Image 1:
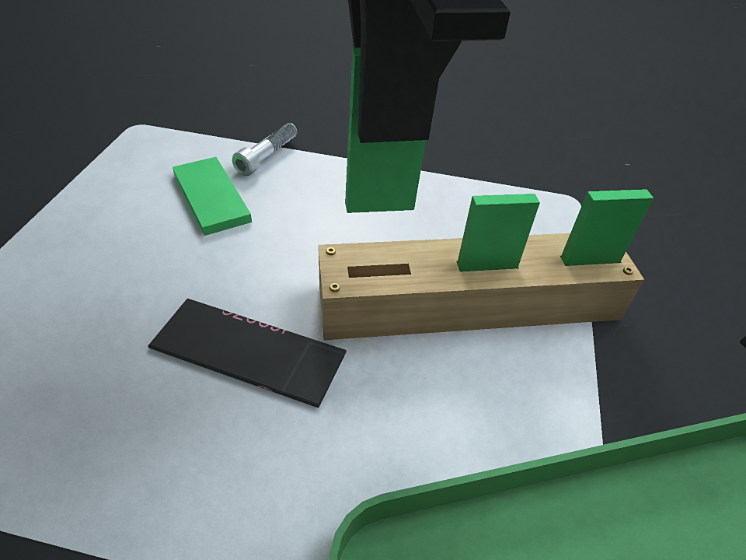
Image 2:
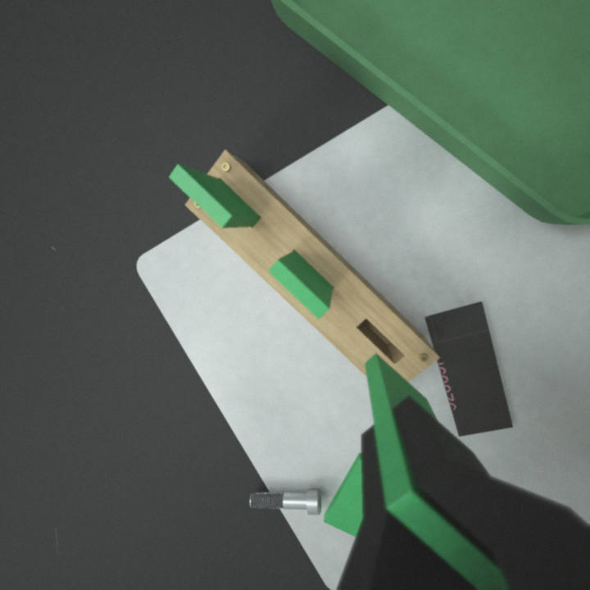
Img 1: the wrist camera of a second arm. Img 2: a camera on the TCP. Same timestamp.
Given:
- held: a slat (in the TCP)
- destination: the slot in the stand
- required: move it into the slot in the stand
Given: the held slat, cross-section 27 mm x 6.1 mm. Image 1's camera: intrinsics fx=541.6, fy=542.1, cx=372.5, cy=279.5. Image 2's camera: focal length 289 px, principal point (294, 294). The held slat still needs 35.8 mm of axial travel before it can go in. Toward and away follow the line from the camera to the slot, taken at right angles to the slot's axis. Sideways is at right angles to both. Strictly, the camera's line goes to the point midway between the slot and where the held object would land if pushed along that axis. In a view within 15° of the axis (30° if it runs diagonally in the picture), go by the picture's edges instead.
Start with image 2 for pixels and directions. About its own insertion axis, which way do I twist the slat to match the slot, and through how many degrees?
Clockwise, through 2 degrees.

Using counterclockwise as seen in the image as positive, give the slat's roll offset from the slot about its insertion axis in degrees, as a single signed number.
2
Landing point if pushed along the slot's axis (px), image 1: (374, 270)
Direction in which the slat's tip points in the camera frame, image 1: [-0.08, 0.69, 0.72]
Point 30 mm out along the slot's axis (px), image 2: (389, 370)
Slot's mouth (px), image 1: (379, 270)
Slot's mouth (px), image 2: (380, 341)
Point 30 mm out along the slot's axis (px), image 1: (383, 217)
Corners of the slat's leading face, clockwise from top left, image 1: (344, 203), (410, 200), (414, 210), (346, 213)
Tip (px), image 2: (395, 380)

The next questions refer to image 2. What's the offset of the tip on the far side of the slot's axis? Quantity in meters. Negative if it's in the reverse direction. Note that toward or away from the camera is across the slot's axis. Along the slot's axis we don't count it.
0.0018
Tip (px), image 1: (379, 206)
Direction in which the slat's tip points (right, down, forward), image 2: [0.17, -0.21, 0.96]
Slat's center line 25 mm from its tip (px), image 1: (385, 153)

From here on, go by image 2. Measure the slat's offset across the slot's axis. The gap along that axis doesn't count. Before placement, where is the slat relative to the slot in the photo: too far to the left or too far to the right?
It's too far to the right.

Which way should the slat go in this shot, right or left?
It should go left.
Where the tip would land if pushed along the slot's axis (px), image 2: (383, 344)

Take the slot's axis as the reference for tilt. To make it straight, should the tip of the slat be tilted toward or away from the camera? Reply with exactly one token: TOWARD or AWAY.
TOWARD

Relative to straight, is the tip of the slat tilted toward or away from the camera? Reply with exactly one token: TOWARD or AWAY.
AWAY
